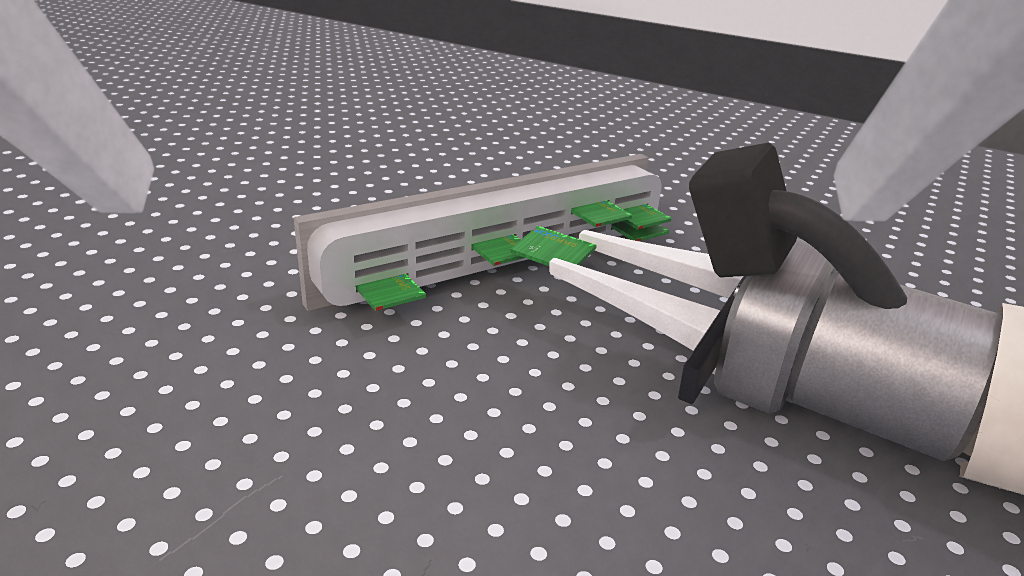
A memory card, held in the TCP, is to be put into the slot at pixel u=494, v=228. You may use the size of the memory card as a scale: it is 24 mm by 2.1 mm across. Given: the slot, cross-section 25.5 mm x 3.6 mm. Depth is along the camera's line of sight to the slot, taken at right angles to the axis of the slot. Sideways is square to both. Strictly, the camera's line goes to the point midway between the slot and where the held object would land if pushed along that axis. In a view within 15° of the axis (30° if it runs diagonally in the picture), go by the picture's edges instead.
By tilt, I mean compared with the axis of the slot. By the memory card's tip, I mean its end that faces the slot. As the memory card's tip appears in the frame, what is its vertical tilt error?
Tip tilted down
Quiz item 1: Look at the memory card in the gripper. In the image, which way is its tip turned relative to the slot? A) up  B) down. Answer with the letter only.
B
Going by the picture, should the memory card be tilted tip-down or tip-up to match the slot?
tip-up
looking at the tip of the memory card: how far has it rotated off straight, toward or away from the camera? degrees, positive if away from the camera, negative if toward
-19°
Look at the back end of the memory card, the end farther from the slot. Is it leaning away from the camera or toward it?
Away
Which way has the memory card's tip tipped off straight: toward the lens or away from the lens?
Toward the lens, by 19°.
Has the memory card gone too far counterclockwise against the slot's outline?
Yes
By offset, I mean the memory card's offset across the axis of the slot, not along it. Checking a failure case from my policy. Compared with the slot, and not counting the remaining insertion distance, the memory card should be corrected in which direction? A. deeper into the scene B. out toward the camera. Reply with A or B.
B
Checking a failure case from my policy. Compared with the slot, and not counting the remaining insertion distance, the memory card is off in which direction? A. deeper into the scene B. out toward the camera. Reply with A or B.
A
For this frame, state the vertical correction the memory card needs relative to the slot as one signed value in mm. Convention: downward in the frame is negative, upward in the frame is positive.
-4.2 mm
